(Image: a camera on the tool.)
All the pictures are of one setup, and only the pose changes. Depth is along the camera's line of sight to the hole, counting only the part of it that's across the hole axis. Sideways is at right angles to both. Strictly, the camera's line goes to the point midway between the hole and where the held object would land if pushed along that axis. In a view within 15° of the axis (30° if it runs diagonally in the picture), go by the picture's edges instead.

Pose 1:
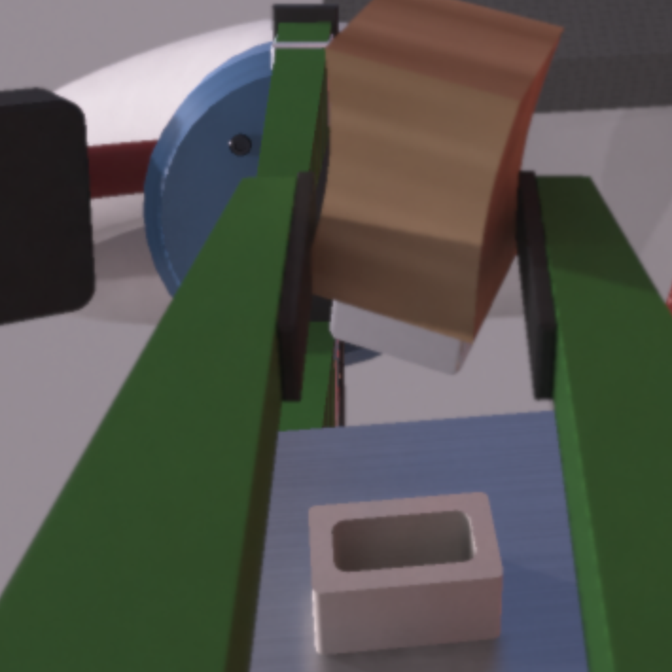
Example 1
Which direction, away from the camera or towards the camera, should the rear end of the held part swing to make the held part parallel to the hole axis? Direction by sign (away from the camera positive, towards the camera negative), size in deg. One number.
-1

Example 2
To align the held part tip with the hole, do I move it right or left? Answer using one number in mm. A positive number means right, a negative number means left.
0.0

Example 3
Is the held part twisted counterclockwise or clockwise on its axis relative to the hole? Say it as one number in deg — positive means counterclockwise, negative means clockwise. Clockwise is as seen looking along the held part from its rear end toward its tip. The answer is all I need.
-25

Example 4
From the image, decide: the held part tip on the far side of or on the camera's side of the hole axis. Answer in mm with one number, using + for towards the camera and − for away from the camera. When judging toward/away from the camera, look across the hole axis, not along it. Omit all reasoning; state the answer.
0.0

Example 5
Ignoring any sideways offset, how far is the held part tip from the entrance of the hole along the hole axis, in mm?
26.2 mm

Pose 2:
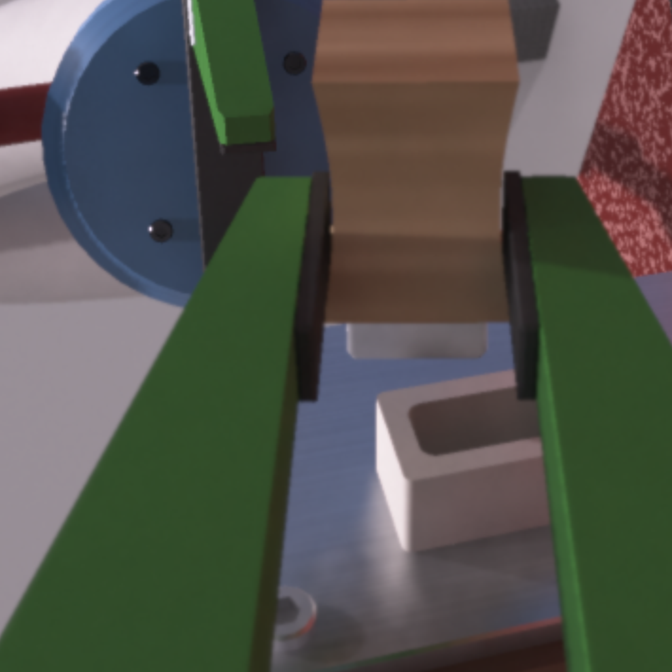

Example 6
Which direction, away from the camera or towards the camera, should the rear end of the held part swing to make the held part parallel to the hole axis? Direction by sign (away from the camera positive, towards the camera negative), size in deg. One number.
-1

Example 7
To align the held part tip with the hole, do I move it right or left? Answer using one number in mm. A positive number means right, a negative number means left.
6.9

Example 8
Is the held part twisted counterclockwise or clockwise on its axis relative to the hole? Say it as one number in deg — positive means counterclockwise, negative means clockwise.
-15

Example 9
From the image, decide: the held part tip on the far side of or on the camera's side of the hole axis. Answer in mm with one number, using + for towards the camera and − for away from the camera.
-3.7

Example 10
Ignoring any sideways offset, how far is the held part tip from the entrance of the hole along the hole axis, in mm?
5.7 mm

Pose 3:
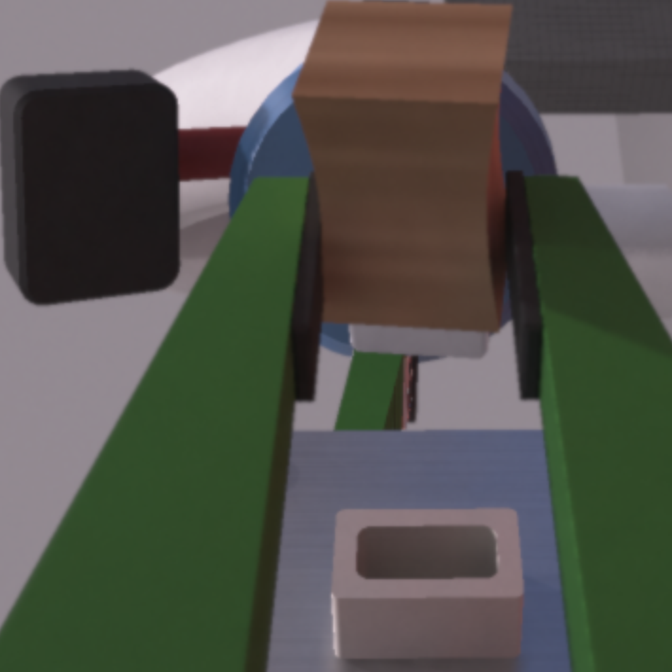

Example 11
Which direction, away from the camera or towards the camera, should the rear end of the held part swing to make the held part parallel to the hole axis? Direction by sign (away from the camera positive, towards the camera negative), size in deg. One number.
3

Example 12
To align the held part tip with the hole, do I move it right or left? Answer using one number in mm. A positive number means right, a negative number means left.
0.5

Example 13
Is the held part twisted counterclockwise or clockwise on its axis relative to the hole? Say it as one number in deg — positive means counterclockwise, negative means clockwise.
-8

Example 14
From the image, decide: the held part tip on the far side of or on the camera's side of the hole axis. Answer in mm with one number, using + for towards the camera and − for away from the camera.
-2.1

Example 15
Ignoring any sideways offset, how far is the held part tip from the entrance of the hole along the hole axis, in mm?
26.6 mm

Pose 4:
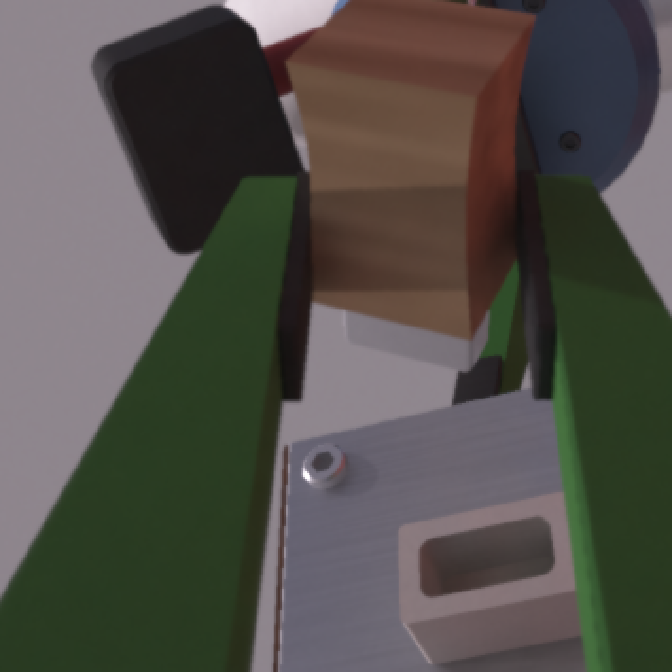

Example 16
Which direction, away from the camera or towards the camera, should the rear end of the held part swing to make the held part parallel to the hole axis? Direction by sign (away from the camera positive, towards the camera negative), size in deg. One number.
-4

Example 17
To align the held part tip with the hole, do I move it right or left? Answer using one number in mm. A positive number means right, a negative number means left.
-3.9

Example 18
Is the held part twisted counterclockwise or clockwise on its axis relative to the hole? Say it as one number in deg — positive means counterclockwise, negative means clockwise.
-22

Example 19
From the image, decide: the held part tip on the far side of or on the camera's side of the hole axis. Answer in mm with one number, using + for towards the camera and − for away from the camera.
-3.6

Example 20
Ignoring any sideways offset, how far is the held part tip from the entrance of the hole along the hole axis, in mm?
30.1 mm

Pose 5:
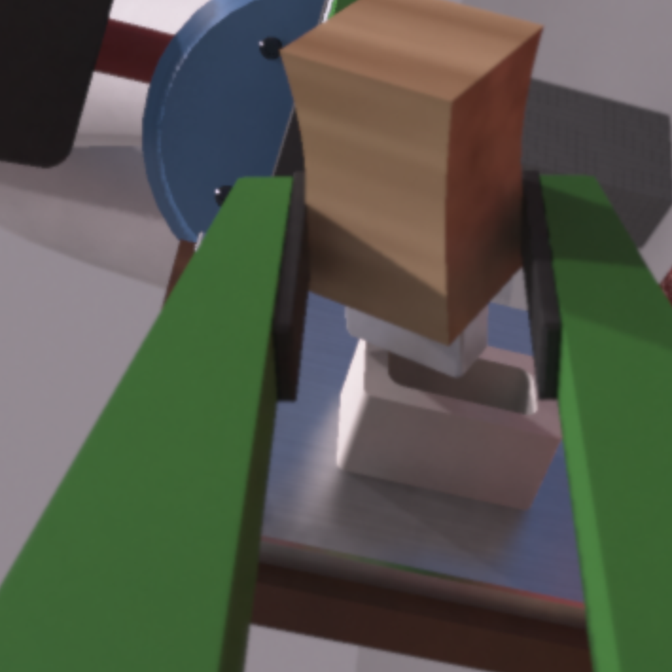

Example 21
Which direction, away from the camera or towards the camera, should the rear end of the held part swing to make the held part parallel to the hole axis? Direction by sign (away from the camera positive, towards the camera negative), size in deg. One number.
6

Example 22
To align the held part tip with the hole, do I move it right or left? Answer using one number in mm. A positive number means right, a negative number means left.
5.2

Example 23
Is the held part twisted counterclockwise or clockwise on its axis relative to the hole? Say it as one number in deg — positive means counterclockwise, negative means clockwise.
-32

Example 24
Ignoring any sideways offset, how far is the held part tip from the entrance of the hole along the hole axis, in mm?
2.6 mm

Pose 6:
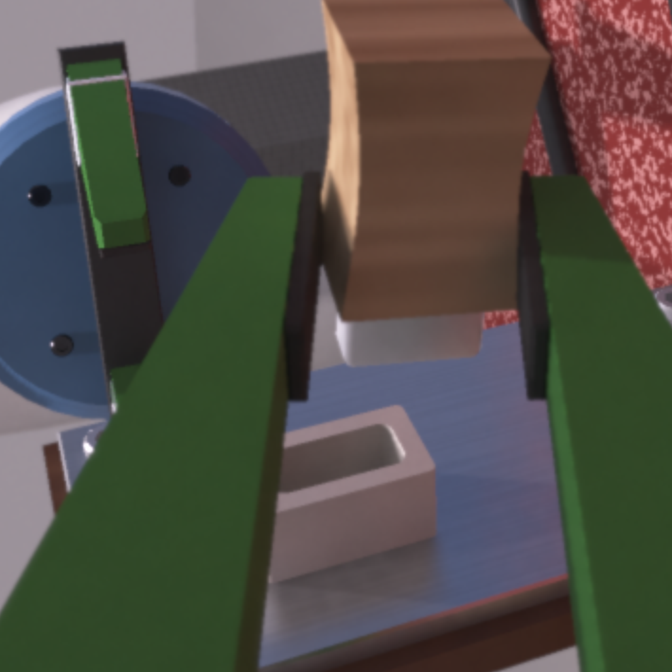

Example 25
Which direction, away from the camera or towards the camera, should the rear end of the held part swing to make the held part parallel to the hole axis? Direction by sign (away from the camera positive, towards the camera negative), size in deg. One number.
-2

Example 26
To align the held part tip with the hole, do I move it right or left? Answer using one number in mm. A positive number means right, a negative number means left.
-7.9

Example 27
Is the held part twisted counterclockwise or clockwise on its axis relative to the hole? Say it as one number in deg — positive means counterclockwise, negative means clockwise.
-7

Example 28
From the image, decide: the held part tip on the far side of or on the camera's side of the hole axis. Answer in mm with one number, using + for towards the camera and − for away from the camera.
10.2

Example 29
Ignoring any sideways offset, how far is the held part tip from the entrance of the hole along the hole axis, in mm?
21.1 mm

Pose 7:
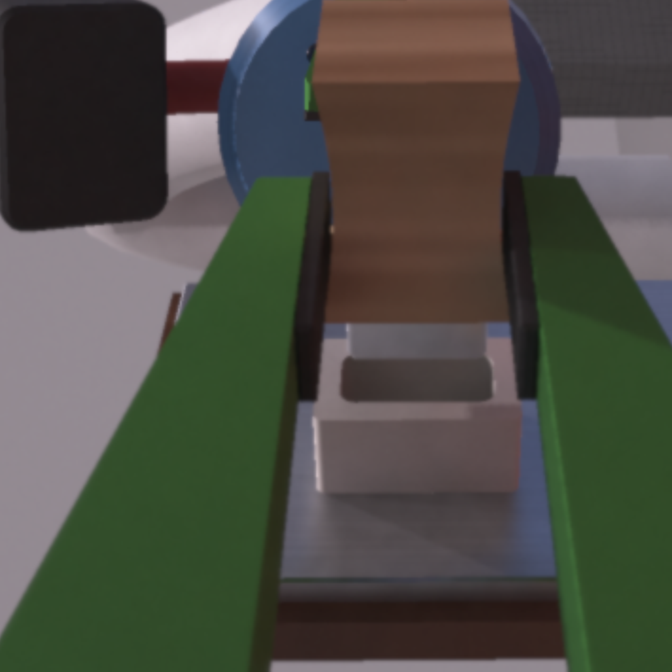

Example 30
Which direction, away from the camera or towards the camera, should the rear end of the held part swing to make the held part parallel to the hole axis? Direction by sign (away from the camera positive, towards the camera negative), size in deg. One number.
0

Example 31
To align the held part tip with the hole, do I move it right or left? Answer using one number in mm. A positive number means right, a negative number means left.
0.0

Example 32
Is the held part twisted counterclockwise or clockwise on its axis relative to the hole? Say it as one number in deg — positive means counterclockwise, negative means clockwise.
0

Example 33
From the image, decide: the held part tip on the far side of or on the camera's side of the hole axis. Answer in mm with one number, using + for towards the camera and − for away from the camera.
0.0

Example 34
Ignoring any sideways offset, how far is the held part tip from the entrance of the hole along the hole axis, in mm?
4.3 mm

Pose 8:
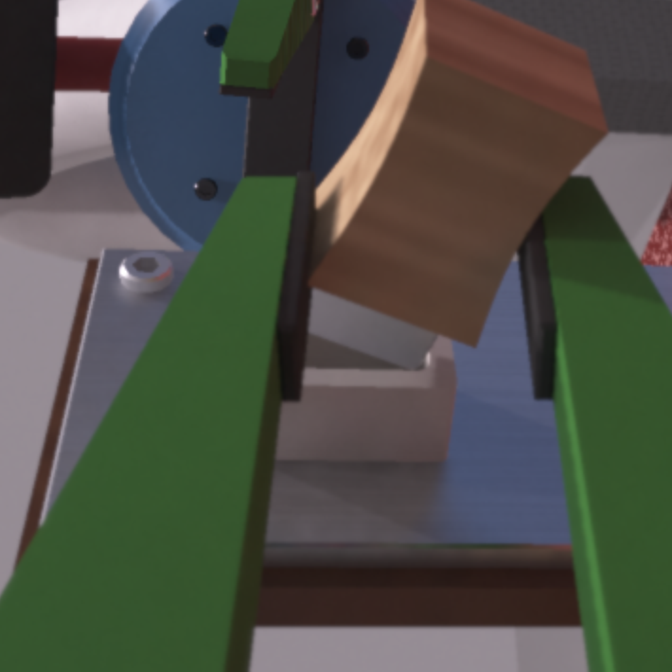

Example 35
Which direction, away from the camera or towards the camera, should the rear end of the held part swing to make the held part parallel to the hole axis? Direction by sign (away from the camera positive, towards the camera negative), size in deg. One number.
-2

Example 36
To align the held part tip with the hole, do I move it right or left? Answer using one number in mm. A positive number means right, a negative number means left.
-0.2

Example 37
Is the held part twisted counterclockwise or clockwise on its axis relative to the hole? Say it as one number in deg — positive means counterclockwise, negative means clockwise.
-4

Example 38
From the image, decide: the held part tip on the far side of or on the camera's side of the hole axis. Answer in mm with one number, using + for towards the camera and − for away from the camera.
1.8

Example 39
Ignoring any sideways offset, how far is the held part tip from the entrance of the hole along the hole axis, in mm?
3.0 mm
